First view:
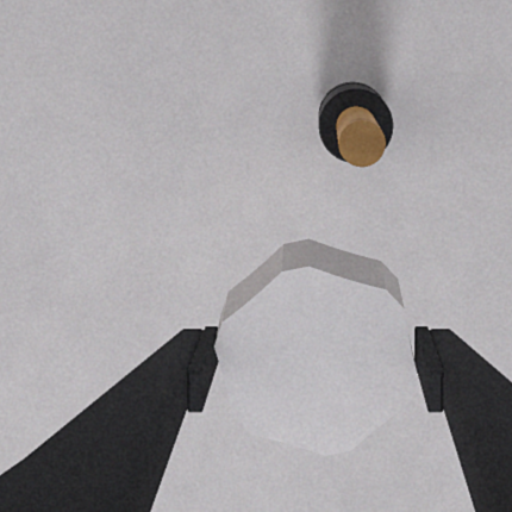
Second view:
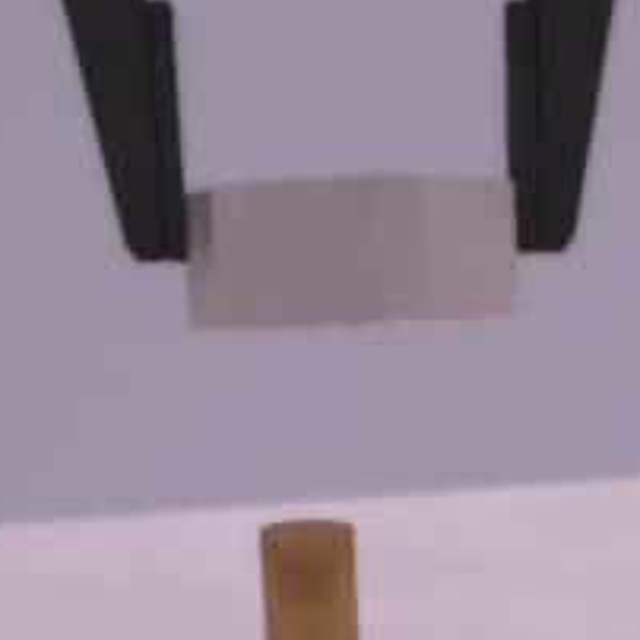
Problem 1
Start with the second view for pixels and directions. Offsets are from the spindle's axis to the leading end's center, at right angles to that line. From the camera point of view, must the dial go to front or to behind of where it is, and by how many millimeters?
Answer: To front, 32 mm
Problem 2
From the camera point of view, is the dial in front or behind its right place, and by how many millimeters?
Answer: Behind, 32 mm
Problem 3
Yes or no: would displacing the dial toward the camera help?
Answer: Yes
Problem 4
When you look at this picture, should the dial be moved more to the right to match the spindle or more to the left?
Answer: left
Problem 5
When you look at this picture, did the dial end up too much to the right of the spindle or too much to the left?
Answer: right
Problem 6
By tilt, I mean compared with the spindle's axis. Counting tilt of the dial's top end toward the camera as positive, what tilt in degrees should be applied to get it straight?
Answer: 8°
